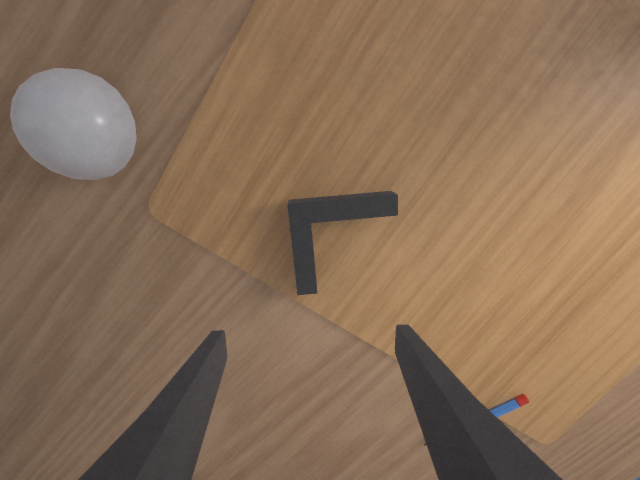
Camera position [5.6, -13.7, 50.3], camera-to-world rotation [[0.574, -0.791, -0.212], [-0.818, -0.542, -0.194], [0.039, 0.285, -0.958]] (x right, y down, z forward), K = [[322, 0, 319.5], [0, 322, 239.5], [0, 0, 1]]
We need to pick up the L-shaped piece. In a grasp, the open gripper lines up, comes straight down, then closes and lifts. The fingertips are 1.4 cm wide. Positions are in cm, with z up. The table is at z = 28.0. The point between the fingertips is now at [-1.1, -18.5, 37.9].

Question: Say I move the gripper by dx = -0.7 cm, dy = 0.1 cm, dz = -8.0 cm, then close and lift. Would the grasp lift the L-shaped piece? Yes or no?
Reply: No

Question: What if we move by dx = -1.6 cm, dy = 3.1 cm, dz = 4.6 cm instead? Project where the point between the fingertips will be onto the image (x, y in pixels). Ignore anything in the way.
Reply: [197, 417]

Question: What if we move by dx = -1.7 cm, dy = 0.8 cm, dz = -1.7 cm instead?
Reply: [278, 337]

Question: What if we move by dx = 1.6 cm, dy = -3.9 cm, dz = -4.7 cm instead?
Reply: [379, 306]

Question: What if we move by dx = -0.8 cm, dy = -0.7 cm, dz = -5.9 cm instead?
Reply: [312, 300]
